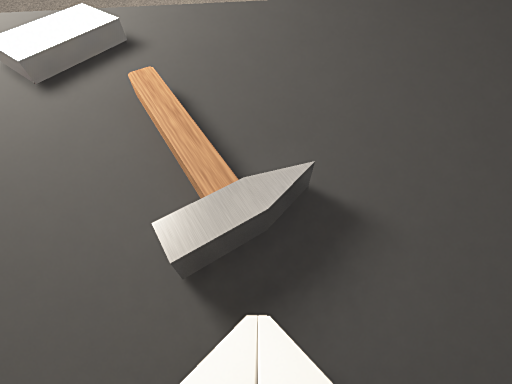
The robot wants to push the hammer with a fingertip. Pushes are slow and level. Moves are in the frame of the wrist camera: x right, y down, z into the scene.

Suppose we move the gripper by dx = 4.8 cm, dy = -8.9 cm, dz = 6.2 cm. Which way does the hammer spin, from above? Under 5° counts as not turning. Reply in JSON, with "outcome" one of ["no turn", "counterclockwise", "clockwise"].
{"outcome": "no turn"}

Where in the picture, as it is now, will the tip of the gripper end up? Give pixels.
(328, 142)
